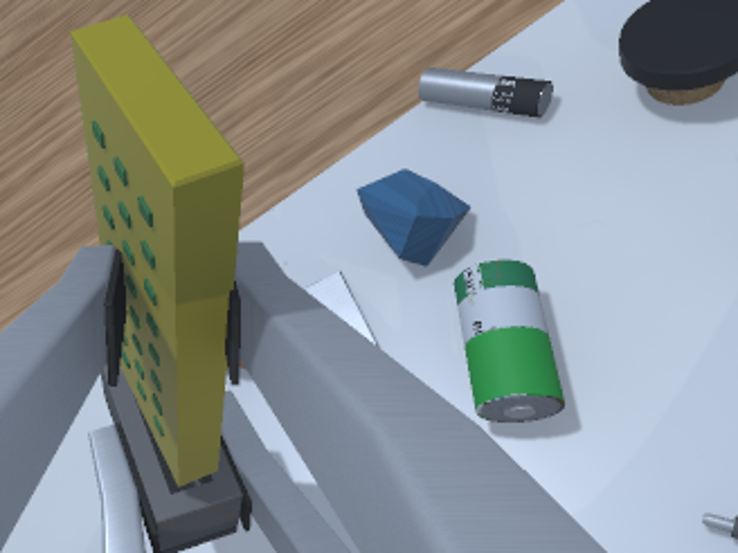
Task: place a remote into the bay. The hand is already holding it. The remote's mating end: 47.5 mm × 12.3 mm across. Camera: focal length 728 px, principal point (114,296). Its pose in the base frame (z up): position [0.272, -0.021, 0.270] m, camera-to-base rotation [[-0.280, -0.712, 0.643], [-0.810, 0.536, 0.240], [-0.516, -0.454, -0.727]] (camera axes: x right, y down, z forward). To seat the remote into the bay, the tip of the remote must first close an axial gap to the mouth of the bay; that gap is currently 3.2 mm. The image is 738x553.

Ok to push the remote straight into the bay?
No. Twist the remote 5 degrees clockwise, as seen from its back end. Then guide it straight in.

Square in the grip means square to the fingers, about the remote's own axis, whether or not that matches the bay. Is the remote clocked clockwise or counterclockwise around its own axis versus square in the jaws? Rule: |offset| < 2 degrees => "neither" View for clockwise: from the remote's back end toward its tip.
counterclockwise

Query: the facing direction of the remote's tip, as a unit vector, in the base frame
[0.06, 0.45, -0.89]

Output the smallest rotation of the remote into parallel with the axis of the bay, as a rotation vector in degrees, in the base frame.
[0, 0, 0]

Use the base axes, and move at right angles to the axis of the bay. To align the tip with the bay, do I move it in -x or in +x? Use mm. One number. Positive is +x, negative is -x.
0

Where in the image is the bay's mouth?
(164,416)

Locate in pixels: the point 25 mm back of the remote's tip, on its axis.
(161,368)

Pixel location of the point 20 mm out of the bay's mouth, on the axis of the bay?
(162,383)

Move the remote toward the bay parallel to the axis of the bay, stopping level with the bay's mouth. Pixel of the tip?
(164,416)

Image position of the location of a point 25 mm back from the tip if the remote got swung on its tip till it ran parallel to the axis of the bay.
(162,368)
